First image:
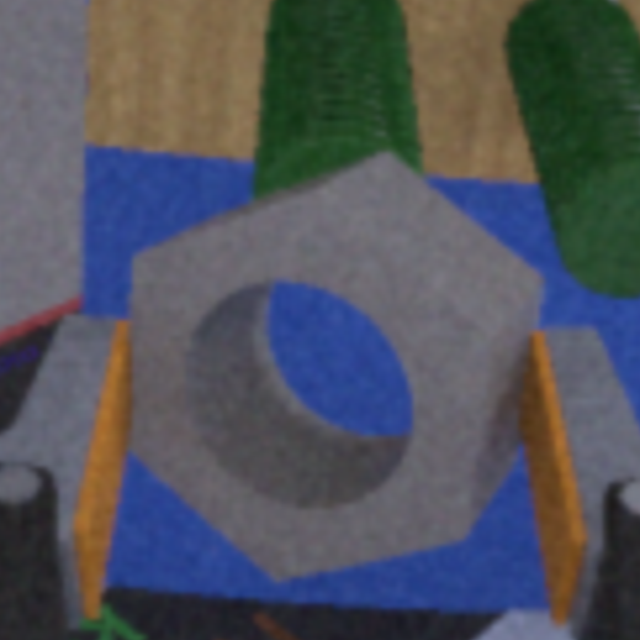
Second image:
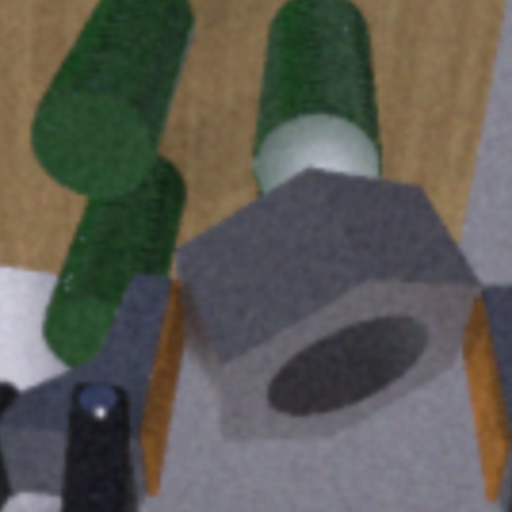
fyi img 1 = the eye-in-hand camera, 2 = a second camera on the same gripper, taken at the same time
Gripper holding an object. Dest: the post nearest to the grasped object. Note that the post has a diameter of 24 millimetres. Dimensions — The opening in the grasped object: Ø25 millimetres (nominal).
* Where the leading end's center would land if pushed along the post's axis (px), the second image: (300, 171)

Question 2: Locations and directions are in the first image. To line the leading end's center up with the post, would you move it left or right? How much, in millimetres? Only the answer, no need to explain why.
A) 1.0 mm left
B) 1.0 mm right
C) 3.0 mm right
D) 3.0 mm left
D

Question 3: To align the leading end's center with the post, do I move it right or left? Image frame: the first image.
Left
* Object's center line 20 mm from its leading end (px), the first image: (295, 397)
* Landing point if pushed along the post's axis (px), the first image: (362, 210)
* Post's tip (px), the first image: (339, 213)
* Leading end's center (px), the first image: (367, 336)
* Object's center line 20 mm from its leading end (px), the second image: (348, 366)

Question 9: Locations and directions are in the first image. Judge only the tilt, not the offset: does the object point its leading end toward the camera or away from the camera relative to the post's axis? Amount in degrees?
Away, 19°

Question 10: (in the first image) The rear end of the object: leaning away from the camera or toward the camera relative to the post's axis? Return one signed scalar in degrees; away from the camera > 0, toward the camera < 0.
-19

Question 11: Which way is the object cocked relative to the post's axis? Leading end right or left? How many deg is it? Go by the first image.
Right, 22°

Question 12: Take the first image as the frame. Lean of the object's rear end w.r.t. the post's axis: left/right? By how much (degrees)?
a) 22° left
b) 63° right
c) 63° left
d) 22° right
a

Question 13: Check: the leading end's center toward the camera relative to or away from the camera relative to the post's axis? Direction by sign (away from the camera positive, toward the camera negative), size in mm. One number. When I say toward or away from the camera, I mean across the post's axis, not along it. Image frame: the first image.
-0.5

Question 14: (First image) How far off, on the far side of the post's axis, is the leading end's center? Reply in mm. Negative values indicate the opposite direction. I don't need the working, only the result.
-0.5
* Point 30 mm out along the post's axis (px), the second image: (316, 271)
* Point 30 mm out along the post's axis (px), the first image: (341, 357)
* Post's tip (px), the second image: (317, 168)
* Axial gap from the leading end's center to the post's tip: 26.8 mm
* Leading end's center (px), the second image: (297, 261)

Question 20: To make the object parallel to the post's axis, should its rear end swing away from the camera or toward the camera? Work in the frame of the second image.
Toward

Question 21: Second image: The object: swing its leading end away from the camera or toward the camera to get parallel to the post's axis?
Away
